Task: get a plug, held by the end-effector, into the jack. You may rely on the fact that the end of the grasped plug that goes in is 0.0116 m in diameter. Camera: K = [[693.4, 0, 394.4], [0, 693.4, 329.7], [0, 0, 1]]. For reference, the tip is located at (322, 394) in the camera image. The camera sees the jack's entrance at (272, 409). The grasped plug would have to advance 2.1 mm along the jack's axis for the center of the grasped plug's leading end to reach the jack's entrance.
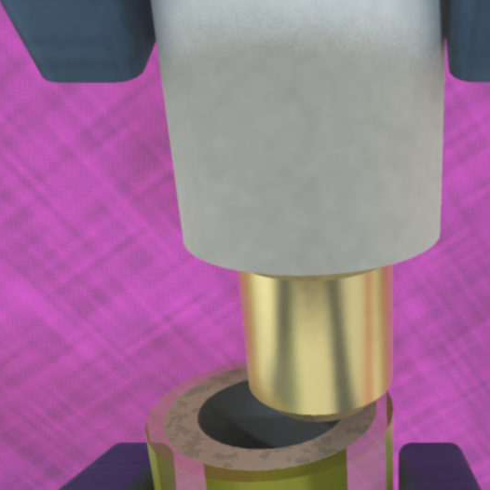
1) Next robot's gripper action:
Shift the plug 4.2 mm to the left and 2.0 mm away from the viewer. Then push it straight in.

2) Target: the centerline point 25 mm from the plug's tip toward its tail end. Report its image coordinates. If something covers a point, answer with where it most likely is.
(305, 70)

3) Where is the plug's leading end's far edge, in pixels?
(319, 371)

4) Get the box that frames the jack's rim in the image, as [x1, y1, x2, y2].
[198, 376, 345, 449]

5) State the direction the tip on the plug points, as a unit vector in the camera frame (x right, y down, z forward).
[0.00, 0.90, 0.43]

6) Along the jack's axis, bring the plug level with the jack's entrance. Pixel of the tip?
(323, 417)
